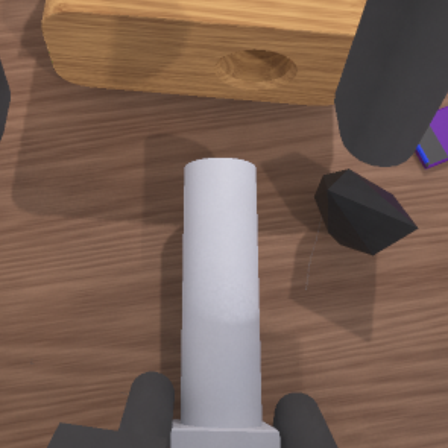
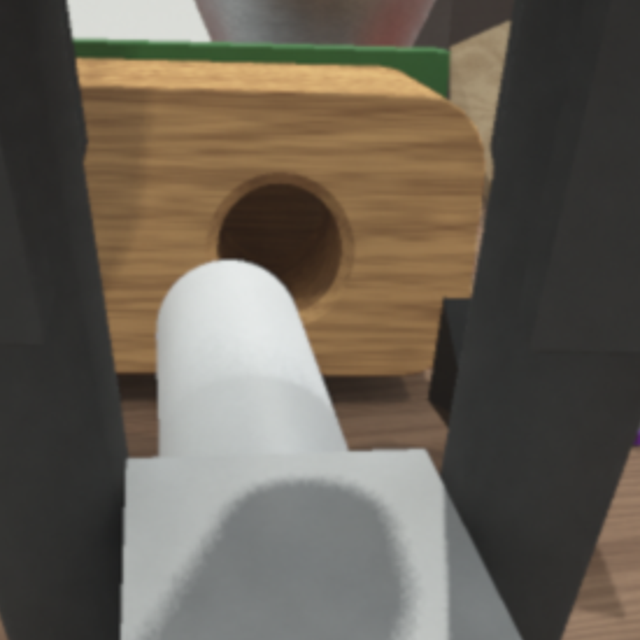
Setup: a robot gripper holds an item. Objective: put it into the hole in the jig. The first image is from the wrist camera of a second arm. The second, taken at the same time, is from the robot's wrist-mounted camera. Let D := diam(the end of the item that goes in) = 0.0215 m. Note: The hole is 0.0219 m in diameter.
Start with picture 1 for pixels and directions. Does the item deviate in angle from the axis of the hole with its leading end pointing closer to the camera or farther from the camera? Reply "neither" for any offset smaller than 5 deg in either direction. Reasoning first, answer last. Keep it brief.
If it were straight, the item would be seen about 70° from end-on
It's seen about 73° from end-on
Its tail end leans 73 - 70 = 3° farther from the camera, so its leading end points closer to the camera
Answer: neither
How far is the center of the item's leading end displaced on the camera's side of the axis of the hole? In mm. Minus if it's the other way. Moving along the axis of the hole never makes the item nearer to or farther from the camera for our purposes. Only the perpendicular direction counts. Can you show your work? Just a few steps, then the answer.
Picture 1: leading end at [220, 168], hole at [255, 71]
Picture 2: leading end at [228, 334], hole at [280, 254]
Let g be the gap along the axis, d the offset away from picture 1's camera, and s the offset to the right in picture 1
s ≈ -9.5 mm
In picture 1 it looks 29.5 mm out along the axis: 0.88 g + 0.48 d + 0.01 s = 29.5
In picture 2 it looks 9.4 mm out along the axis: 0.21 g + 0.97 d + 0.12 s = 9.4
Solving: g = 31.4 mm, d = 4.1 mm
Answer: -4.1
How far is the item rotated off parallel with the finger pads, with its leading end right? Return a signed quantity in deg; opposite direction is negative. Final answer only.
-7
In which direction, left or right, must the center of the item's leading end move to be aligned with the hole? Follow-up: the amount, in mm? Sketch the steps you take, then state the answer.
Leading end at [220, 168], hole at [255, 71]
Gap along the axis ≈ 31.7 mm
Pushed straight in, it lands at [225, 75]
Its miss has a component of 29.9 px left
Scale that way ≈ 3.17 px/mm
Offset = 29.9 / 3.17 = 9.4 mm
Answer: 9.4 mm right
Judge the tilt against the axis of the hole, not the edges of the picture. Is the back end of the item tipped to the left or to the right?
right
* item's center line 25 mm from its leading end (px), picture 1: [220, 251]
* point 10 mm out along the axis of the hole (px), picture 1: [254, 99]
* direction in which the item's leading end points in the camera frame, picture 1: [0.02, -0.94, 0.34]
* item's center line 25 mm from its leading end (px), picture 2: [240, 398]
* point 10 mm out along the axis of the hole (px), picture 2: [282, 267]
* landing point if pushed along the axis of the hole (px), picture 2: [227, 282]
